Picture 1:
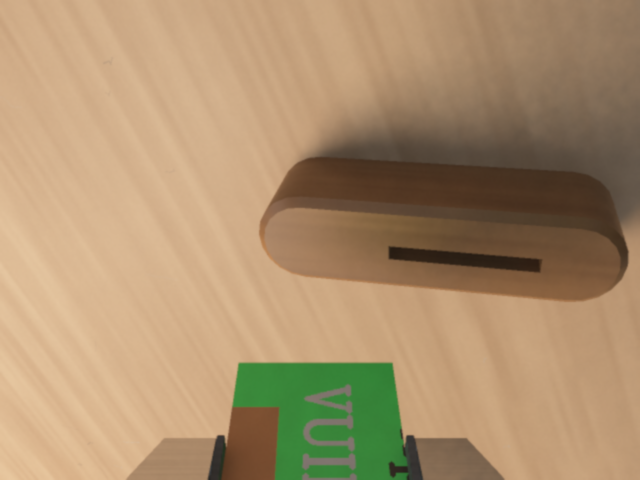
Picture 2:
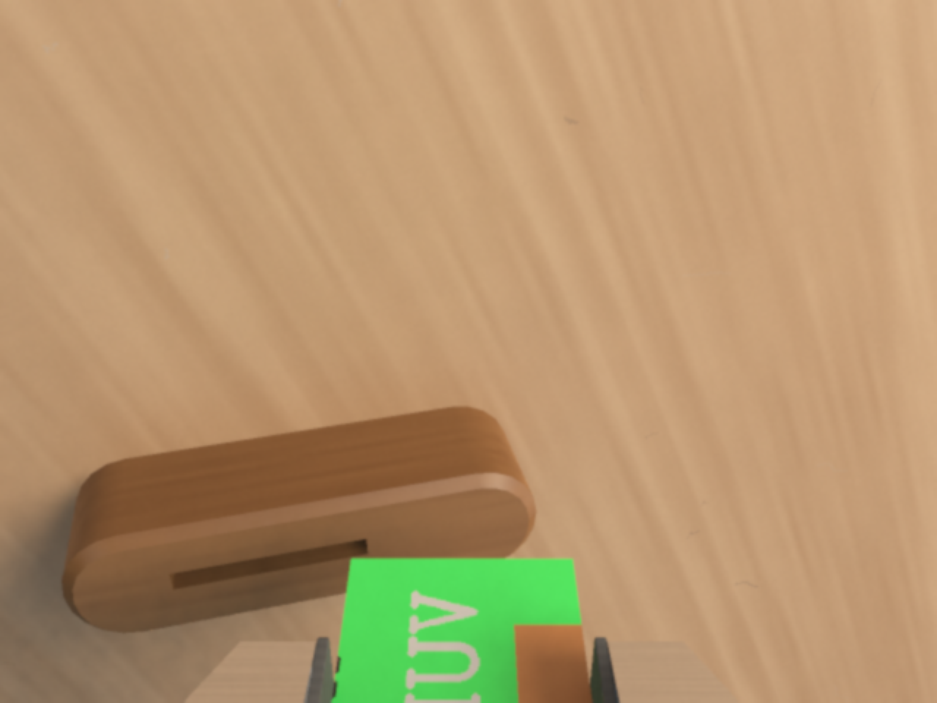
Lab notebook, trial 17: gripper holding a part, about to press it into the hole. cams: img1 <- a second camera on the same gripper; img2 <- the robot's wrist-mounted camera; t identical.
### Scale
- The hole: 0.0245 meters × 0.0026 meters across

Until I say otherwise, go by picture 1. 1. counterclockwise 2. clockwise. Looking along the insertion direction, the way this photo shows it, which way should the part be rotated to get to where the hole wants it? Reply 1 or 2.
1
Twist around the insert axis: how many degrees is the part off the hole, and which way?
2°, clockwise
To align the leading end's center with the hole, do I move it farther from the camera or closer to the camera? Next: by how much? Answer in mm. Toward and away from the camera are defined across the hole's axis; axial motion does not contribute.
closer, 14 mm
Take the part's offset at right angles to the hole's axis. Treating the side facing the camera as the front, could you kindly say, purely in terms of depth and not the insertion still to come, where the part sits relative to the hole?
Behind it
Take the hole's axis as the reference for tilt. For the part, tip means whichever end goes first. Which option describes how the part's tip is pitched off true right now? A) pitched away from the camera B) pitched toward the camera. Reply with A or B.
A
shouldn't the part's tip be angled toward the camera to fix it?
yes
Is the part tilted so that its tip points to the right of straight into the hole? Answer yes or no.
no
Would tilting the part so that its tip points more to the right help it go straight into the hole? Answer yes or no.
yes
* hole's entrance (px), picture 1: (463, 259)
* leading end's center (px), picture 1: (315, 366)
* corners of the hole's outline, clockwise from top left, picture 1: (388, 246), (542, 259), (540, 272), (388, 259)
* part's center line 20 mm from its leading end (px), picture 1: (315, 471)
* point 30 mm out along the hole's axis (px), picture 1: (454, 388)
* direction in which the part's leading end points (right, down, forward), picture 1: [0.00, -0.52, 0.85]
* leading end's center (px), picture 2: (462, 564)
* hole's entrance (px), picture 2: (270, 563)
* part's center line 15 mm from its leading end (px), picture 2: (461, 674)
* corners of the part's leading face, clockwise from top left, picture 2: (351, 557), (572, 557), (571, 571), (352, 571)
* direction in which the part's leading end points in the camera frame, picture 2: [0.00, -0.52, 0.85]
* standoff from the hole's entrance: 18 mm
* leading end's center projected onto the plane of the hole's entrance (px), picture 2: (431, 467)
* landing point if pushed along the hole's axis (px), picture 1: (337, 299)
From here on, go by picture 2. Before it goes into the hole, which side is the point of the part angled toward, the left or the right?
It's angled toward the right.
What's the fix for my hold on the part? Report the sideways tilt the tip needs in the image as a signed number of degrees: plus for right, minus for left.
-13°
